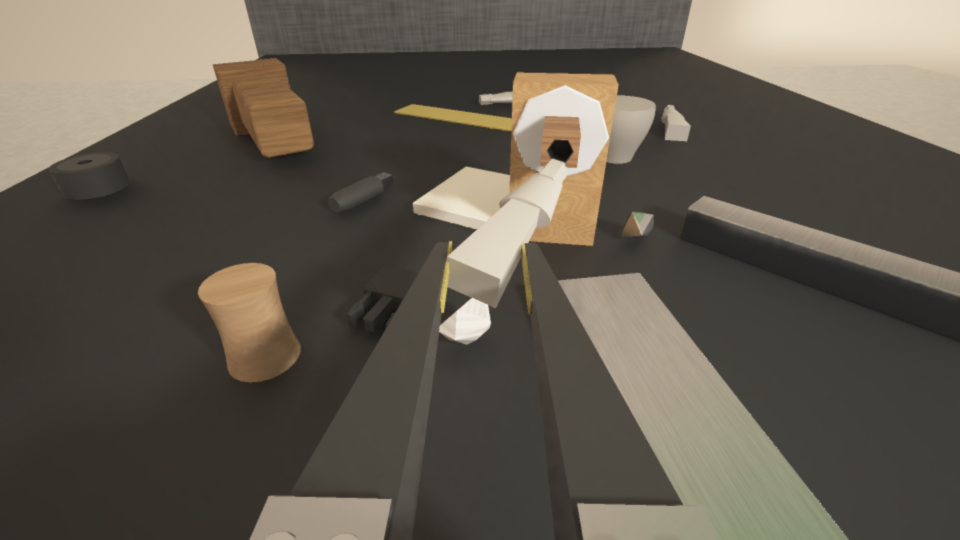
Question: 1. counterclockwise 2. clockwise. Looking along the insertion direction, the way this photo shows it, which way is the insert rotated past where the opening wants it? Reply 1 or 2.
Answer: 2
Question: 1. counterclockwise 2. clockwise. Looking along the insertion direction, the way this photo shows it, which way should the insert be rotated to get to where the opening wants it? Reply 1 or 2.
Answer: 1
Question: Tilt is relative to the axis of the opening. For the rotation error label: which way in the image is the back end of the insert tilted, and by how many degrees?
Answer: Left, 19°
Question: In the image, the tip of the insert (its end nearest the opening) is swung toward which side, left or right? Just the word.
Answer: right
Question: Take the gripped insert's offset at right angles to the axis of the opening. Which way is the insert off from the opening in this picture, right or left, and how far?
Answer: Left, 1.5 mm
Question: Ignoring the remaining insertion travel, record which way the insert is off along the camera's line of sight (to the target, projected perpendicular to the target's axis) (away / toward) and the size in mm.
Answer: Away, 3.6 mm
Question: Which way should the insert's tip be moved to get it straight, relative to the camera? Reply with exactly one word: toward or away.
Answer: away
